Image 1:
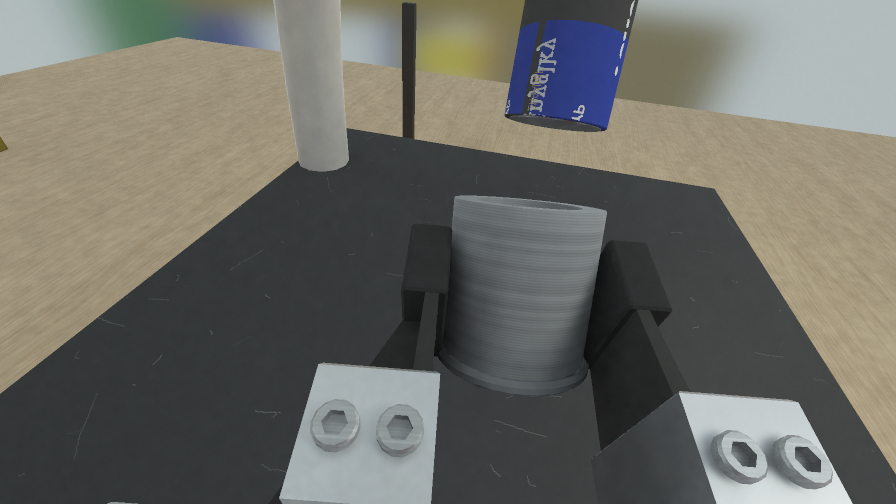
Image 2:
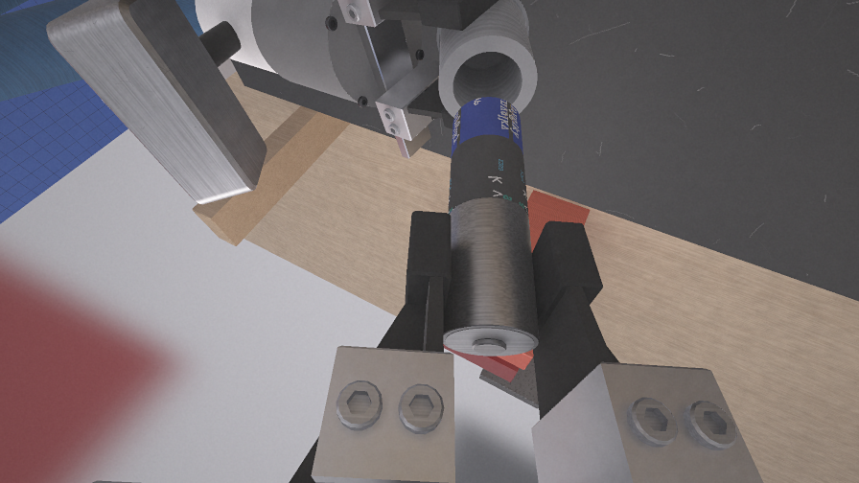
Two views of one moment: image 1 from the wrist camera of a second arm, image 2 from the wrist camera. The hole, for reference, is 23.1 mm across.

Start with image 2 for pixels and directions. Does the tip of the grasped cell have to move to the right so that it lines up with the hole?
Yes
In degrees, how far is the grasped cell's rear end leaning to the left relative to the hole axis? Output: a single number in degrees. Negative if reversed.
3
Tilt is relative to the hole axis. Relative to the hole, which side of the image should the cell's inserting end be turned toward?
Left
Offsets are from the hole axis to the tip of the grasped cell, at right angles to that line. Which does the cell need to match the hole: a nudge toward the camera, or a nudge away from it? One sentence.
It needs a nudge toward the camera.
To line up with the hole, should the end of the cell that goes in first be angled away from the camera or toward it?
away
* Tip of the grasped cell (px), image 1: (553,124)
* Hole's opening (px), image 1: (528,203)
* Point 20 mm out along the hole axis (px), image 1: (540,108)
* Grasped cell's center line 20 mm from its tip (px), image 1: (576,18)
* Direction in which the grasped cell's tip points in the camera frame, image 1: [-0.15, 0.96, 0.25]
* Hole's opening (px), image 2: (487,86)
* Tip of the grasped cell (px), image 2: (486,124)
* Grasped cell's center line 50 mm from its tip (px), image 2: (488,262)
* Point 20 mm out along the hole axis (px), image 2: (490,122)
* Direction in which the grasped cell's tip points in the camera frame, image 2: [0.07, -0.84, 0.53]
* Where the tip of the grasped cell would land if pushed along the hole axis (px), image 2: (483,94)
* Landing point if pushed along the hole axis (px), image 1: (543,204)
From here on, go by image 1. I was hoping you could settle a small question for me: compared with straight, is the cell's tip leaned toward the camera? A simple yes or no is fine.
No
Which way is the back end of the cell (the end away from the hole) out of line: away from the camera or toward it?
Toward it
